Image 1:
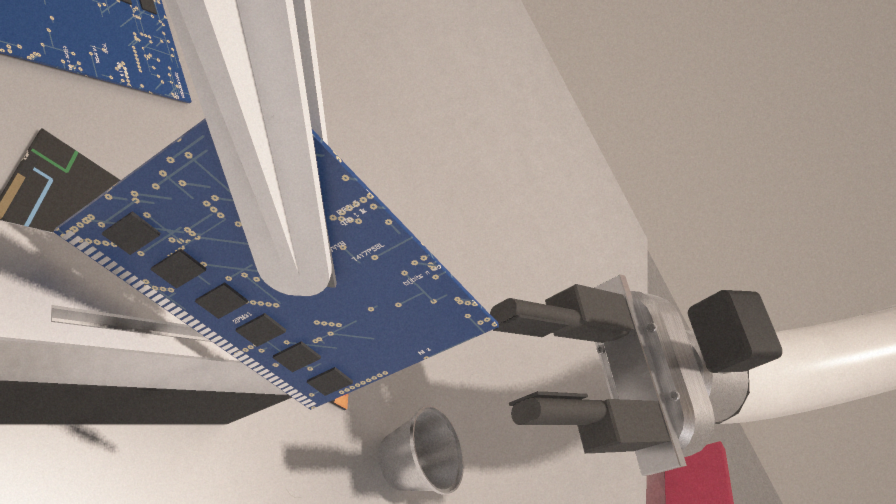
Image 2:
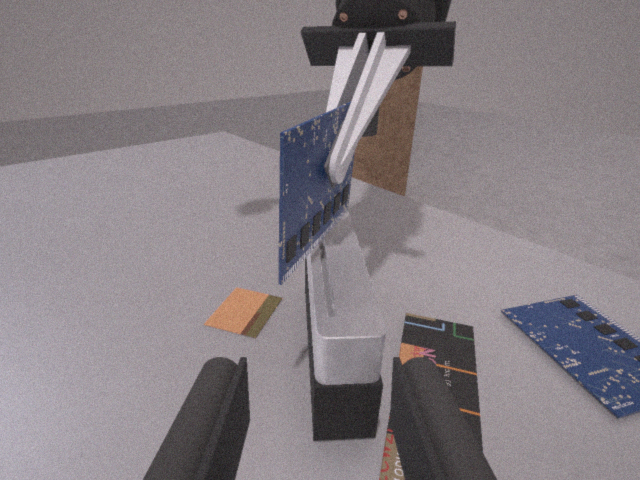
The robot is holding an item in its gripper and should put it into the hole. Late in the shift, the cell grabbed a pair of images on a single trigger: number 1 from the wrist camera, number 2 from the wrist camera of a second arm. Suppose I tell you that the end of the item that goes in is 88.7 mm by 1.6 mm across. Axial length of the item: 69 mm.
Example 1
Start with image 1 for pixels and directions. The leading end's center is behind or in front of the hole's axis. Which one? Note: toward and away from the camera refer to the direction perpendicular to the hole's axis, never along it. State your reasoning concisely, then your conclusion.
Image 1: leading end at (199, 331), hole at (211, 335)
Image 2: leading end at (319, 241), hole at (324, 260)
Let g be the gap along the axis, d the offset away from image 1's camera, and s the offset downward in image 1
s ≈ -2.5 mm
In image 1 it looks -2.3 mm out along the axis: 0.69 g + 0.72 d + 0.01 s = -2.3
In image 2 it looks 10.2 mm out along the axis: 0.85 g - 0.44 d - 0.3 s = 10.2
Solving: g = 6.3 mm, d = -9.2 mm
Answer: In front
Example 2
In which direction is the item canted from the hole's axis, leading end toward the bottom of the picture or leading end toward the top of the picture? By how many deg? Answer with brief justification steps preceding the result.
Leading end at (199, 331)
50 mm back along its center line: (337, 255)
If it were straight, that would be at (335, 261)
The difference has a component of 4.6 px toward the top of the picture
At about 4.12 px/mm, that's 4.6 / 4.12 = 1.1 mm
Its tail end leans asin(1.1 / 50) = 1° that way, so its leading end points toward the bottom of the picture
Answer: 1° down
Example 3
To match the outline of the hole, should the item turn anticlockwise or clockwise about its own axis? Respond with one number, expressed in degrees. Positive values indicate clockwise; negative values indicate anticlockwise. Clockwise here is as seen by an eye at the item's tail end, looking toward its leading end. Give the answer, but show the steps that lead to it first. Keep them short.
Across its leading end, its midline runs from (62, 235) to (305, 404)
Matched to the hole, that would run from (43, 306) to (305, 347)
So it's rolled about 27° clockwise
Answer: -27
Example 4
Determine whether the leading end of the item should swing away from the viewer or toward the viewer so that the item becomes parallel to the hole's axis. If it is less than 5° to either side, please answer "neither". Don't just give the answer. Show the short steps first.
If it were straight, the item would be seen about 43° from end-on
It's seen about 46° from end-on
Its tail end leans 46 - 43 = 3° away from the viewer, so its leading end points toward the viewer
Answer: neither
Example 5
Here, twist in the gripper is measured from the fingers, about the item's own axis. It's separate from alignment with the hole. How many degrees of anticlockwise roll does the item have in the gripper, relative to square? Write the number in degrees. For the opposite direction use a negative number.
0
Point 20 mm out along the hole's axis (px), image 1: (259, 311)
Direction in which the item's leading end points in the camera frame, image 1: [-0.82, 0.42, 0.39]
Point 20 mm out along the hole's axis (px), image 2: (325, 226)
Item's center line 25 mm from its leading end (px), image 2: (322, 199)
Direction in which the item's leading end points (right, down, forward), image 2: [-0.07, 0.86, 0.51]
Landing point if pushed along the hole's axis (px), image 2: (318, 251)
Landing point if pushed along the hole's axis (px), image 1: (184, 338)
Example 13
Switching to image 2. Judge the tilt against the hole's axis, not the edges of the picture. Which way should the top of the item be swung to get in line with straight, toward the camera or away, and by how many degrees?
Away from the camera, 2°
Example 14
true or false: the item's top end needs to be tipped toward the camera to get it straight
false
